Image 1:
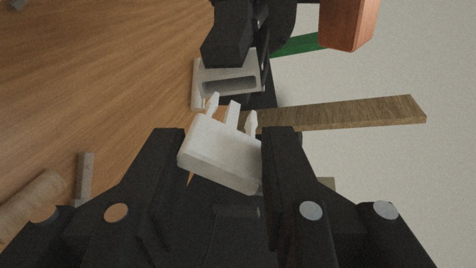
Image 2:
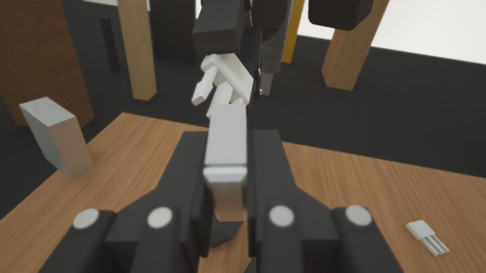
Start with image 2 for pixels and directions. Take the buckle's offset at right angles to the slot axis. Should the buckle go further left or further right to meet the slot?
right
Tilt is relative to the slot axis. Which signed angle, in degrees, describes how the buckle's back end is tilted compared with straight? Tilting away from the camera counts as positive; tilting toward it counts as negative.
+3.8°
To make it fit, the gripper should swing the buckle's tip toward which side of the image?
Right
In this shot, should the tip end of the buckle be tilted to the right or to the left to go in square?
It should be tilted to the right.
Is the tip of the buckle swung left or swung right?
It's swung left.
